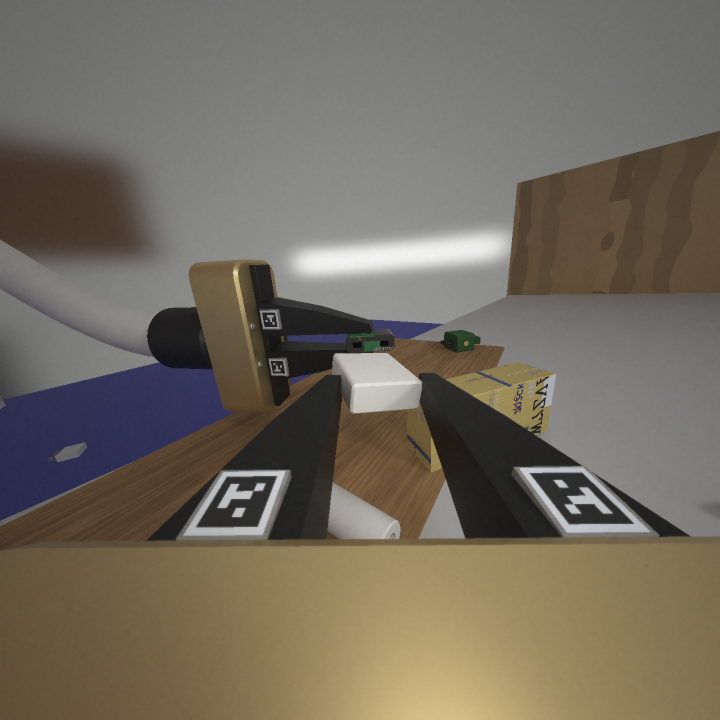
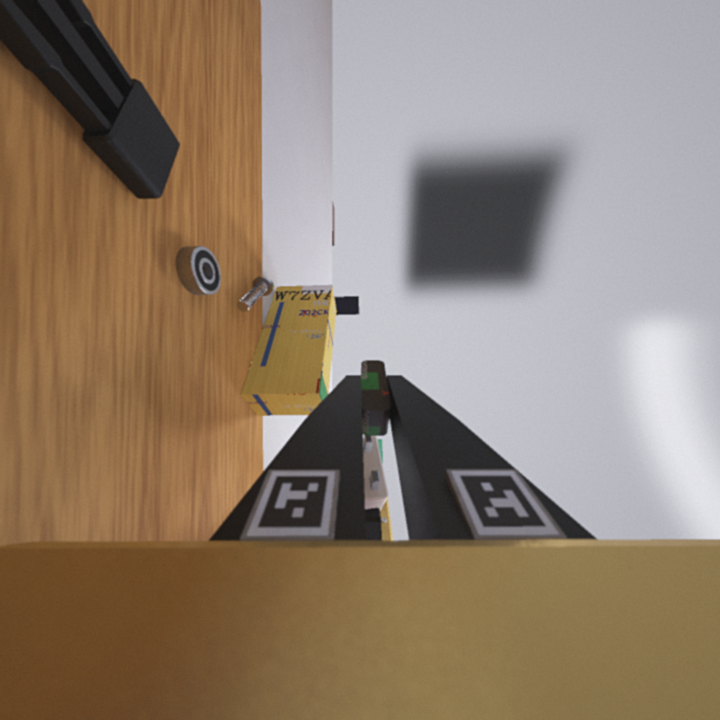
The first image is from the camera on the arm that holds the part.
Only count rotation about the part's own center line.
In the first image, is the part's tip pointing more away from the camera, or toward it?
away

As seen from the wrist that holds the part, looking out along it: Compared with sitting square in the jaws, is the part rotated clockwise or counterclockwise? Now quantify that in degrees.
clockwise, 7.3 degrees

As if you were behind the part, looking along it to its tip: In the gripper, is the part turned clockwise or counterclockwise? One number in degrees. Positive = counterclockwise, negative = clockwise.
-7.3
